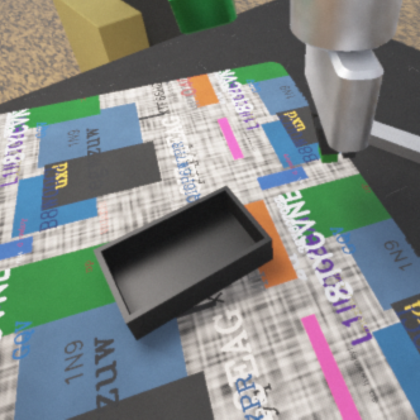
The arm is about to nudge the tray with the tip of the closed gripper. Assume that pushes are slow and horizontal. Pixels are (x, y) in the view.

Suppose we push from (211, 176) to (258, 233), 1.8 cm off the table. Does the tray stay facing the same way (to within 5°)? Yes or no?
No
